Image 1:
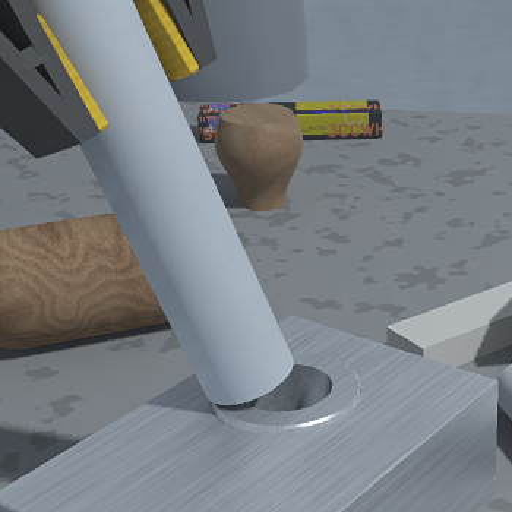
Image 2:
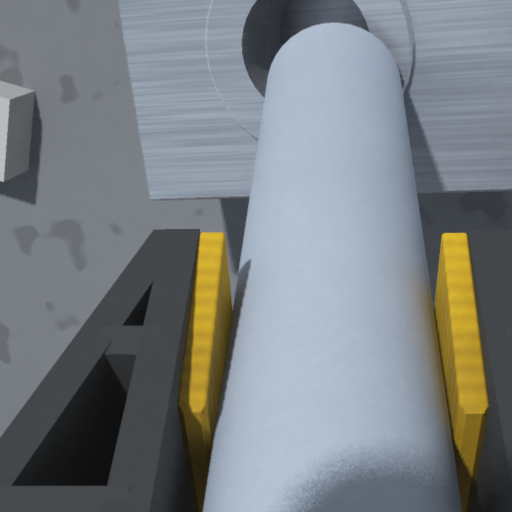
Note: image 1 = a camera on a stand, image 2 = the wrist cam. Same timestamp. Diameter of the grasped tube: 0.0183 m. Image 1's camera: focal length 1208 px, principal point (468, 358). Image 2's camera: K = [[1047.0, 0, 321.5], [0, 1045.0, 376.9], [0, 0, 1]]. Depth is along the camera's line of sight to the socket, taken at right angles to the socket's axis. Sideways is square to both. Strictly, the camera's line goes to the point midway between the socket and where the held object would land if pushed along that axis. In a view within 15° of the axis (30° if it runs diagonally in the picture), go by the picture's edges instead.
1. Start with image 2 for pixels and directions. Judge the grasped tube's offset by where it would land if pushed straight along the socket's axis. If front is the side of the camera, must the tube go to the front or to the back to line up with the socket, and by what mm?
To the back, 1.6 mm.
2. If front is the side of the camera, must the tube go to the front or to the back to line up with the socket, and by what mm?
To the back, 1.6 mm.
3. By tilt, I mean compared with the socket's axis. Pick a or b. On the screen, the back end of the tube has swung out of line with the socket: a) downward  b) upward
a
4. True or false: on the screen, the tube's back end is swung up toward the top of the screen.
False
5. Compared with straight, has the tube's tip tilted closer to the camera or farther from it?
Farther from the camera.
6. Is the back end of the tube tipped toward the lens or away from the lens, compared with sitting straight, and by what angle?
Toward the lens, 7°
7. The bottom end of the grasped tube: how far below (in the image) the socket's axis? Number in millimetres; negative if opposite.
+6.6
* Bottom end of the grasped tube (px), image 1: (249, 375)
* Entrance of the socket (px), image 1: (285, 387)
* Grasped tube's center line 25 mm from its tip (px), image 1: (198, 269)
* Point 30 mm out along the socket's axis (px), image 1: (275, 248)
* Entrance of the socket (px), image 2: (305, 48)
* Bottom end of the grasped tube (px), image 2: (333, 90)
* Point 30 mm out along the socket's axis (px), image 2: (234, 84)
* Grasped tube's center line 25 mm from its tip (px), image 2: (333, 167)
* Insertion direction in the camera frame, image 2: [0.25, -0.41, 0.88]
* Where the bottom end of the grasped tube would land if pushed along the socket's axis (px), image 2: (339, 86)
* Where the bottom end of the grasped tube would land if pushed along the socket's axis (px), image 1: (250, 388)
